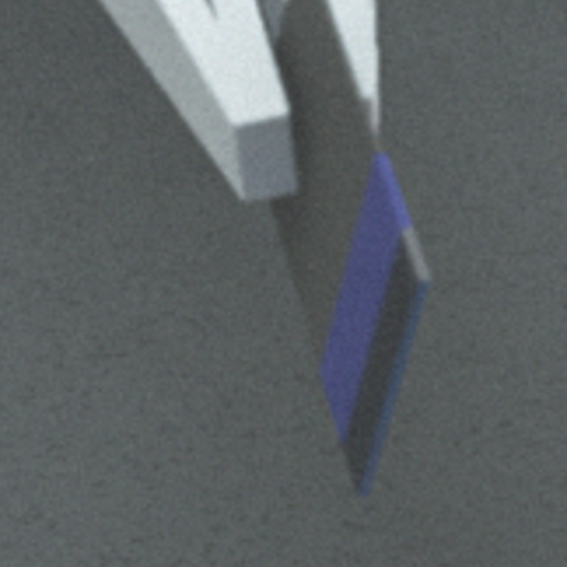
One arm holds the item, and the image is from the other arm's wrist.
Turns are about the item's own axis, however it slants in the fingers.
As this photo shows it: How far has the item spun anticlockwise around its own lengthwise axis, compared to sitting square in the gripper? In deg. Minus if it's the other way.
-14.3
